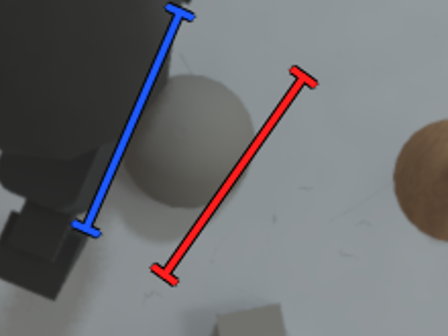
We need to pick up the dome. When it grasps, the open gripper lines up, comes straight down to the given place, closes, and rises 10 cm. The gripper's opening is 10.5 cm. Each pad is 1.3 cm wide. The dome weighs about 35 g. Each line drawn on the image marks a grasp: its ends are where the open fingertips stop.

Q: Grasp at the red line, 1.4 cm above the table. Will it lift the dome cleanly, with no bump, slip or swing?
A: No
